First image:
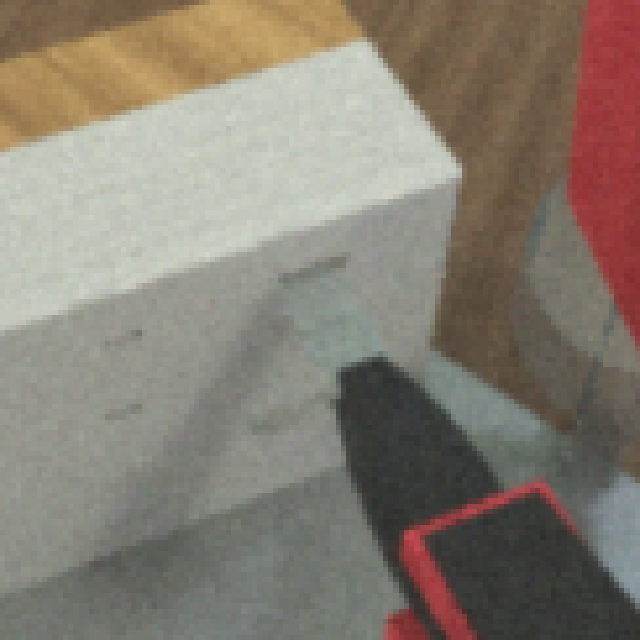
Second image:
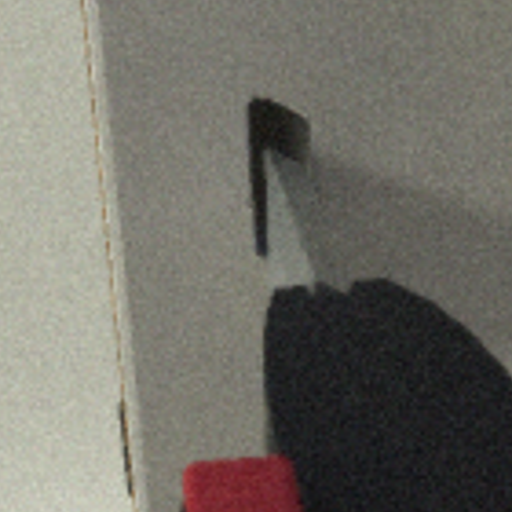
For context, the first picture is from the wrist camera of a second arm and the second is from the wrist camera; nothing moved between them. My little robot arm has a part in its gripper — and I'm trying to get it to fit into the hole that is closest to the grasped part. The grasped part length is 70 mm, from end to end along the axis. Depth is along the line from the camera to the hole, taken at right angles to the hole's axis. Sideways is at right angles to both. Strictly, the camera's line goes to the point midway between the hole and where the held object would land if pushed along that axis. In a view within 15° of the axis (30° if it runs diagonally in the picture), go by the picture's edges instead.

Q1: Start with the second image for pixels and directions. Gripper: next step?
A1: Shift the part 2 mm nearer to the camera. Then push it straight in.

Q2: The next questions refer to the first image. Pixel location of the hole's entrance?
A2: [315, 273]

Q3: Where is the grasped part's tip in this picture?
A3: [304, 283]

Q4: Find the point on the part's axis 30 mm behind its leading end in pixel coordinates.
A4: [403, 455]

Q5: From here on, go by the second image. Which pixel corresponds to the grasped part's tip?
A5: [287, 215]

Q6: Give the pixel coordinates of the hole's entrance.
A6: [283, 177]

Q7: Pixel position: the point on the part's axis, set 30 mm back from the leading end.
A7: [372, 447]

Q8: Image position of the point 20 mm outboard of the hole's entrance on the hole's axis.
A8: [323, 316]

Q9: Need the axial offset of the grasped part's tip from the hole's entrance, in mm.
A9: 1 mm

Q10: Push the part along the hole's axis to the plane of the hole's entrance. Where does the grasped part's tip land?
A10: [285, 209]

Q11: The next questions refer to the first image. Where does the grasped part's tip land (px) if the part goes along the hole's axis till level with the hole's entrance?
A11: [301, 278]
